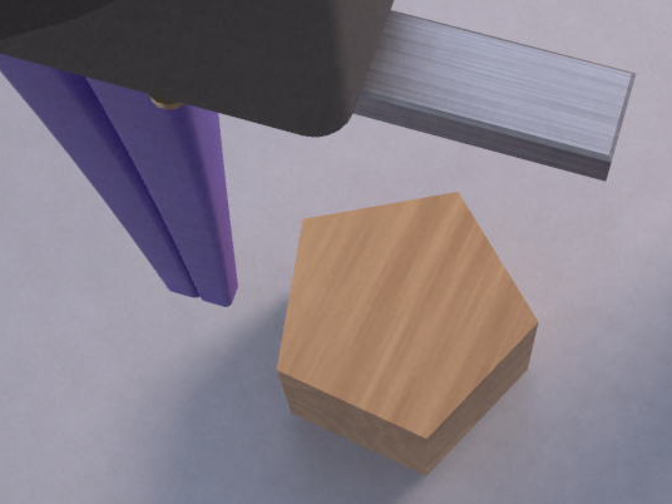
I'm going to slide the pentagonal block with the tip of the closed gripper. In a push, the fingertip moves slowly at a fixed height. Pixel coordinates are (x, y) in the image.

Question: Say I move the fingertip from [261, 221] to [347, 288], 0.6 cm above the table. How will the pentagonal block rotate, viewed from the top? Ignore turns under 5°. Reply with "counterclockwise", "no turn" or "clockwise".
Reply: no turn
